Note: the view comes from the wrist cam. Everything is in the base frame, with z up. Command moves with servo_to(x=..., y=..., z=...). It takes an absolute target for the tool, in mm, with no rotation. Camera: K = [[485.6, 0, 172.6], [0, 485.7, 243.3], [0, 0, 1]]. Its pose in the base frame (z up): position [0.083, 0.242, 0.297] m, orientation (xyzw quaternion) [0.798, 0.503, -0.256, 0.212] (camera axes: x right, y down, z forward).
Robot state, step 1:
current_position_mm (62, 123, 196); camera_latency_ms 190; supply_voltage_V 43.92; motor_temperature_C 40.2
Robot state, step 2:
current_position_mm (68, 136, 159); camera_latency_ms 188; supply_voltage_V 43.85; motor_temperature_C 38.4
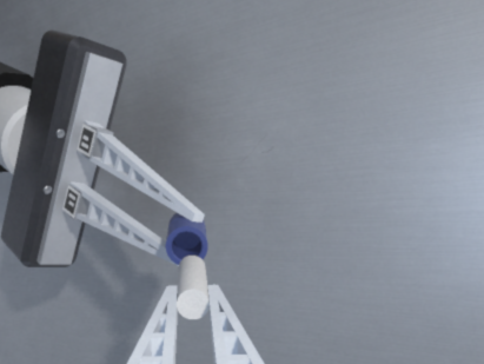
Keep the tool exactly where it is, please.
servo_to(x=68, y=136, z=159)
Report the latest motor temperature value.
38.4 C
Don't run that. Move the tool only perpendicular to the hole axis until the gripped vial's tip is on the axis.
servo_to(x=63, y=137, z=161)
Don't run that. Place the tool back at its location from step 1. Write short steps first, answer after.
Now at (68, 136, 159)
Move by (-6, -13, 37)
x: 68 - 6 = 62
y: 136 - 13 = 123
z: 159 + 37 = 196
Final answer: servo_to(x=62, y=123, z=196)
